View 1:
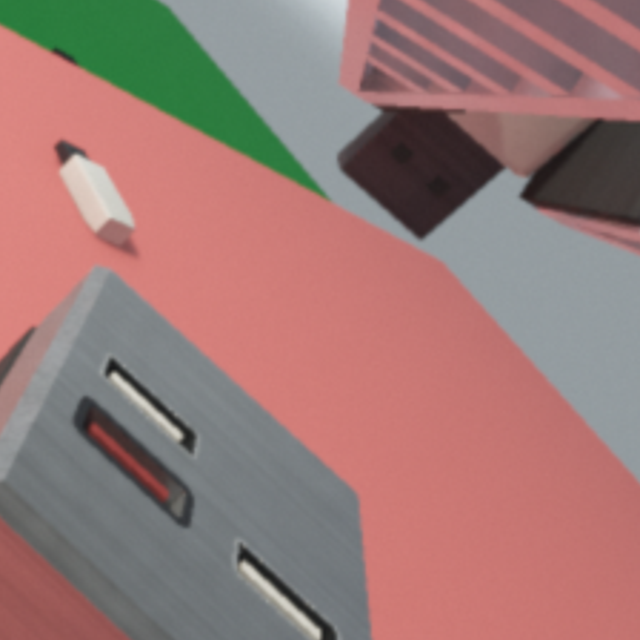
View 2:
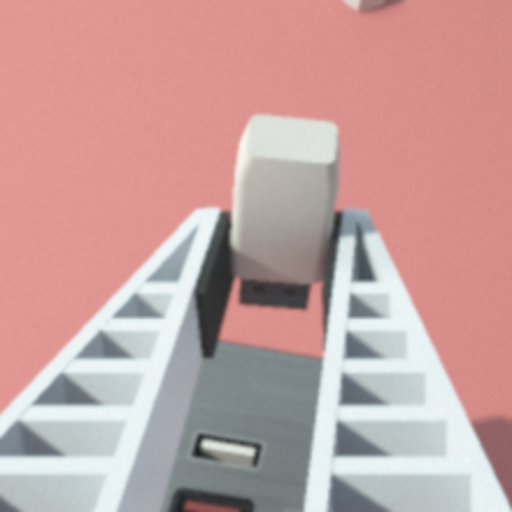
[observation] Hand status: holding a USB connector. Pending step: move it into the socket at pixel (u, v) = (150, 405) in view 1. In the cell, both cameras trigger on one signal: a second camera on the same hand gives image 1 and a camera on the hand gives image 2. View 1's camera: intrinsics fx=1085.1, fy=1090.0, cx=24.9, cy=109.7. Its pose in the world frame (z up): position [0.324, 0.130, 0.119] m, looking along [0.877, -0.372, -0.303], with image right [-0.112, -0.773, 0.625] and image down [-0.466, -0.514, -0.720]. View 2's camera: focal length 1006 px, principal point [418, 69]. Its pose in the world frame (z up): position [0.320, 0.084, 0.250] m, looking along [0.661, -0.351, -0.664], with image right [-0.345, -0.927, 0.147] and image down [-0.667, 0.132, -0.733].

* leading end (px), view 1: [377, 198]
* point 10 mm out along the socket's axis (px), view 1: [215, 342]
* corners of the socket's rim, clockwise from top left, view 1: [110, 355], [197, 434], [192, 457], [102, 374]
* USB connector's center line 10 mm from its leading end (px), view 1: [448, 134]
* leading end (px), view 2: [274, 297]
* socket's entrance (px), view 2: [227, 450]
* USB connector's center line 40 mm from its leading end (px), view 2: [290, 151]
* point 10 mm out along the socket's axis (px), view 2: [228, 423]
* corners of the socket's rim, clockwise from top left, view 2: [197, 432], [263, 443], [257, 468], [190, 457]
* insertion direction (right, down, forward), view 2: [-0.15, 0.73, 0.66]
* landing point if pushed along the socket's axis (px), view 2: [266, 386]
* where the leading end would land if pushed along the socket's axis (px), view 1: [193, 375]
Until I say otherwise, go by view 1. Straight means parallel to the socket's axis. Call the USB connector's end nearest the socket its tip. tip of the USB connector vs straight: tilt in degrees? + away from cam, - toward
+2.7°
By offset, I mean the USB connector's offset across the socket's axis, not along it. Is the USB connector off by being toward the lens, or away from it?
Away from the lens, 14.6 mm.
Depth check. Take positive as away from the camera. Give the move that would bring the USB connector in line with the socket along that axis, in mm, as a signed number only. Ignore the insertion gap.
-14.6
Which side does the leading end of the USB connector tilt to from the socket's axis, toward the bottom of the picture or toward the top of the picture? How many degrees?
up, 1.9 degrees
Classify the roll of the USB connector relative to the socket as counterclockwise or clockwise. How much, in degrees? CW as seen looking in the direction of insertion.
counterclockwise, 6.8 degrees
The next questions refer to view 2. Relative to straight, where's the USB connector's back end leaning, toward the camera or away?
It's leaning toward the camera.
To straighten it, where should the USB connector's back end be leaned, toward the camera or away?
It should be leaned away from the camera.
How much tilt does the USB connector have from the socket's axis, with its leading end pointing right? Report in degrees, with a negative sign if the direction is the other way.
-0.7
